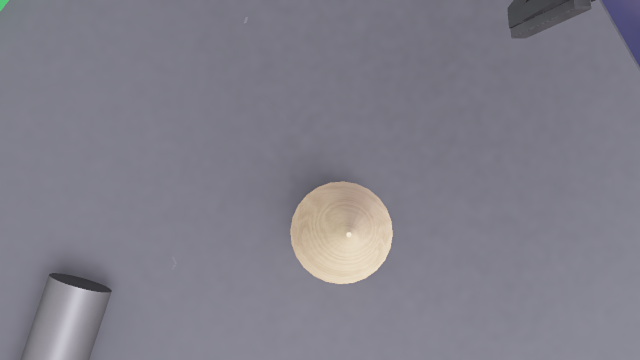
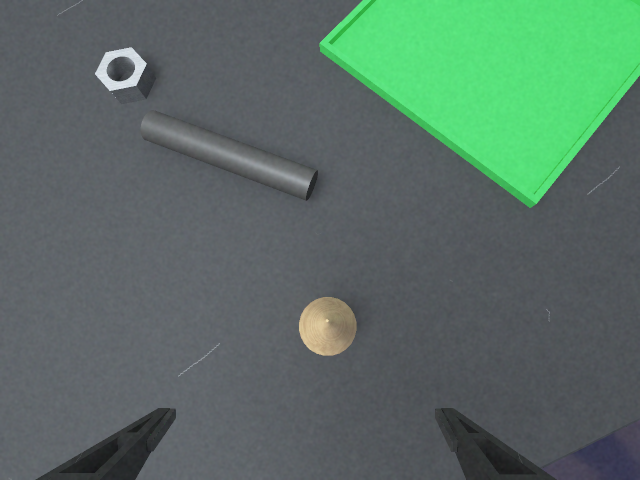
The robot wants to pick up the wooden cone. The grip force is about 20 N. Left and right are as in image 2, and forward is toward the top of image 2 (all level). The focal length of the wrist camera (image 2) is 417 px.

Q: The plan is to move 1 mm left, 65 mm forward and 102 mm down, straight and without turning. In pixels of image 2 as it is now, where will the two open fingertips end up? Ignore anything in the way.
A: (237, 283) and (389, 282)

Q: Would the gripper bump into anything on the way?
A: No

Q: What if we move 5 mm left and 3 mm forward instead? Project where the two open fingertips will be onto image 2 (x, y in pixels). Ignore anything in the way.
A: (165, 404) and (421, 403)

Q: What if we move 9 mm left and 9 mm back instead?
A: (151, 438) and (413, 438)

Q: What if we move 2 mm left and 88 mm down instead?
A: (224, 388) and (394, 388)

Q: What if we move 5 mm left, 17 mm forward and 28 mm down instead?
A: (190, 364) and (407, 364)

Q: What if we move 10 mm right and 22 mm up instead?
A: (181, 423) and (478, 423)

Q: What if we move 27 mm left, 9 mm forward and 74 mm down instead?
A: (177, 374) and (353, 374)

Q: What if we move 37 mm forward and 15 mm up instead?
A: (169, 314) and (438, 313)

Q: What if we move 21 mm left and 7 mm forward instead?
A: (125, 393) and (379, 393)
